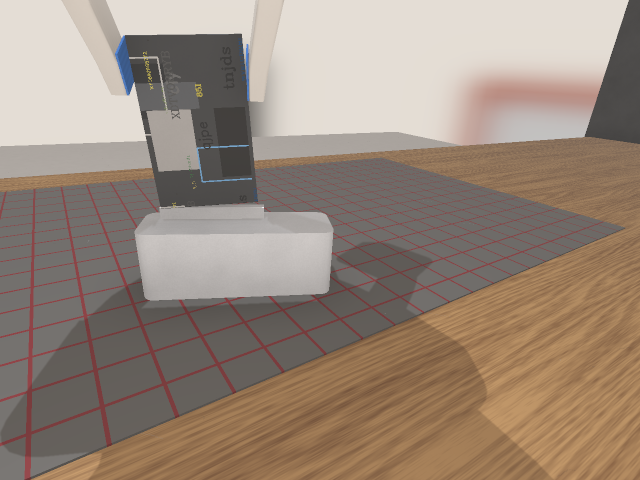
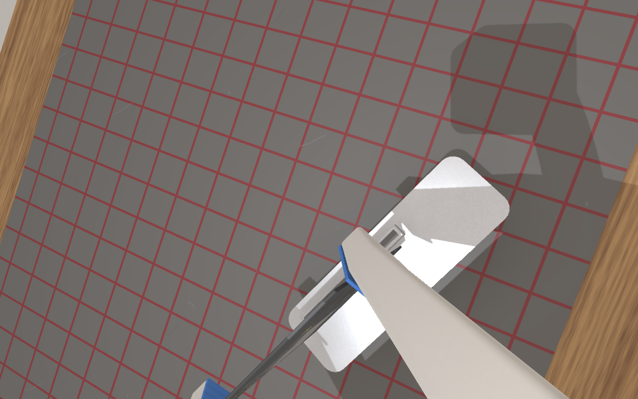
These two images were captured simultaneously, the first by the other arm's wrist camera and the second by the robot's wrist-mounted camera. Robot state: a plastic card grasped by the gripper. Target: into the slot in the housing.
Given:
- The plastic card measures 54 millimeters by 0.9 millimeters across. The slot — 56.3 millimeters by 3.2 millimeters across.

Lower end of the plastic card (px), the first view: (210, 205)
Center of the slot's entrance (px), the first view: (213, 205)
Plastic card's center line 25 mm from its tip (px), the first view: (203, 161)
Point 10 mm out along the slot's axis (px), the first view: (212, 189)
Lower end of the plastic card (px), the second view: (356, 290)
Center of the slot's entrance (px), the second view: (349, 277)
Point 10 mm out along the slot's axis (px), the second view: (344, 280)
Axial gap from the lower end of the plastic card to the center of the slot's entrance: 2.3 mm
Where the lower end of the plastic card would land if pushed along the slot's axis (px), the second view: (357, 289)
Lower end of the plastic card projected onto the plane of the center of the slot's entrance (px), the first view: (210, 208)
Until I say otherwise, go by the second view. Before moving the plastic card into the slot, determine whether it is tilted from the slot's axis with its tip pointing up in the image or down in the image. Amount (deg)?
3° up
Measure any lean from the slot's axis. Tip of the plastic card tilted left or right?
Right
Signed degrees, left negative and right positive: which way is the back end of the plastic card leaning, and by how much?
-3°
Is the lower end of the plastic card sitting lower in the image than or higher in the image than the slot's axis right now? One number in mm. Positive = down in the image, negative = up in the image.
4.9
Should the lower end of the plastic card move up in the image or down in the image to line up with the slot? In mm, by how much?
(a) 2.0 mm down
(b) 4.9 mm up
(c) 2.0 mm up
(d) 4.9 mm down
b
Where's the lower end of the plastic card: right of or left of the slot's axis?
Right
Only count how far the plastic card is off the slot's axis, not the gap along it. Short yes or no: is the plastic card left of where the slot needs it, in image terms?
No
